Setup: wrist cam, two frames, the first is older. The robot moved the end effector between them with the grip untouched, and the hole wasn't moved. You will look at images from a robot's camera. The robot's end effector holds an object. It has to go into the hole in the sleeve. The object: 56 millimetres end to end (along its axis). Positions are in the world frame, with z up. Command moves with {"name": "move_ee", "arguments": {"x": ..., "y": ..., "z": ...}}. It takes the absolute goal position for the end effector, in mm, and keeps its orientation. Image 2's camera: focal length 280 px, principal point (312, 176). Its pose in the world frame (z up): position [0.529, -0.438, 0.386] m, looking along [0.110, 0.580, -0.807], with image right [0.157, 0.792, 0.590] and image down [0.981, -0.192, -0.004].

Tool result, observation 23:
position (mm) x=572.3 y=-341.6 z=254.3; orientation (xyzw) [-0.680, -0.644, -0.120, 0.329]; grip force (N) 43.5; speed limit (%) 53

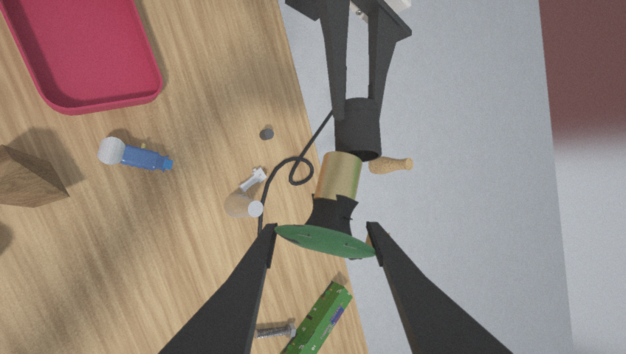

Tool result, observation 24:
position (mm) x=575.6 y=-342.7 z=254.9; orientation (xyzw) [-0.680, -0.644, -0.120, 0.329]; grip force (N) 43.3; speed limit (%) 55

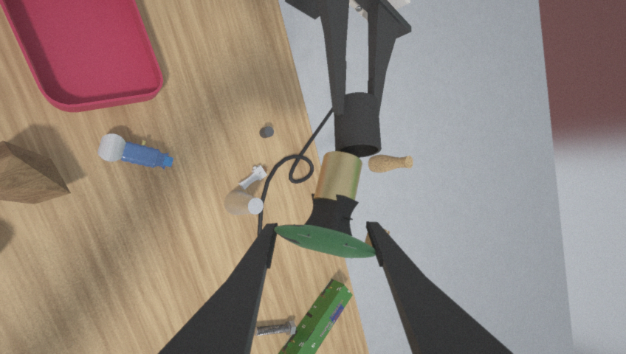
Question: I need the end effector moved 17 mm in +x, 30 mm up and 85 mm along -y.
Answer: {"name": "move_ee", "arguments": {"x": 592.6, "y": -427.7, "z": 284.9}}
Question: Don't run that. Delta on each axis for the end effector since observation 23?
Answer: x=3.3 y=-1.1 z=0.6
